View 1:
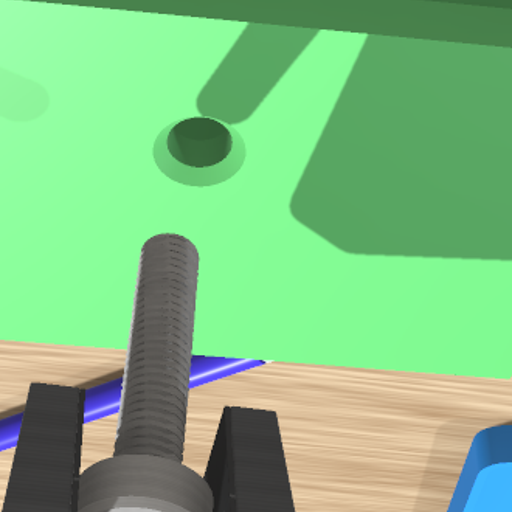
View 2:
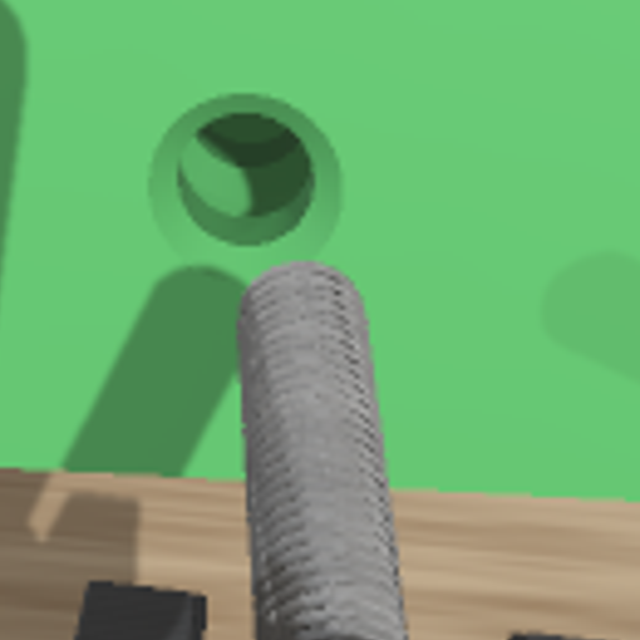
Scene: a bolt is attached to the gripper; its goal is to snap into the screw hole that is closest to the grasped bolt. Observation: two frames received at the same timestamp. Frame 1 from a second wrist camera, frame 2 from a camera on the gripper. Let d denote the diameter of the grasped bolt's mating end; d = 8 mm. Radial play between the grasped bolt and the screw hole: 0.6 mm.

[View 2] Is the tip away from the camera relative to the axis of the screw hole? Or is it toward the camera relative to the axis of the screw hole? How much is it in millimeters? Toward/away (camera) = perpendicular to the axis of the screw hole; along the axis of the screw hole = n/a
Away, 0.5 mm
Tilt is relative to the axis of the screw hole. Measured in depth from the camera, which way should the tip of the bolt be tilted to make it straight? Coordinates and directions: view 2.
Away from the camera
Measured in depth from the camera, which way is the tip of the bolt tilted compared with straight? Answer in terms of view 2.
Toward the camera
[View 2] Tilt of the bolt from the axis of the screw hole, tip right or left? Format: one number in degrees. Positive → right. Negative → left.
-2.4
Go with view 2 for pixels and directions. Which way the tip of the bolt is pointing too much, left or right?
It points too much to the left.
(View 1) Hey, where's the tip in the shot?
(169, 255)
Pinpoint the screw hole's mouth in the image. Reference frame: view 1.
(199, 152)
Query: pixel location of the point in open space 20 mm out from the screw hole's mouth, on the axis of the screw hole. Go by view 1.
(195, 264)
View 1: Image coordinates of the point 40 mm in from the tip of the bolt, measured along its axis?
(143, 499)
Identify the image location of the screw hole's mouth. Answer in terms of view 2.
(246, 190)
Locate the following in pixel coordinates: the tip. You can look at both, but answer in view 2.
(301, 314)
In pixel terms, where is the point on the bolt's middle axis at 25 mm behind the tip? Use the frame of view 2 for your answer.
(325, 574)
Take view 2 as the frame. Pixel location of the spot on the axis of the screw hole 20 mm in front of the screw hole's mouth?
(242, 311)
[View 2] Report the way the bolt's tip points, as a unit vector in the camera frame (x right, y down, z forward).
[-0.08, -0.71, 0.70]
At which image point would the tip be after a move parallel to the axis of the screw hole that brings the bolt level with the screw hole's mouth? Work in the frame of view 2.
(298, 199)
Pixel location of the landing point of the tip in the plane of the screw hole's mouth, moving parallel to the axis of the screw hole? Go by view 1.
(174, 148)
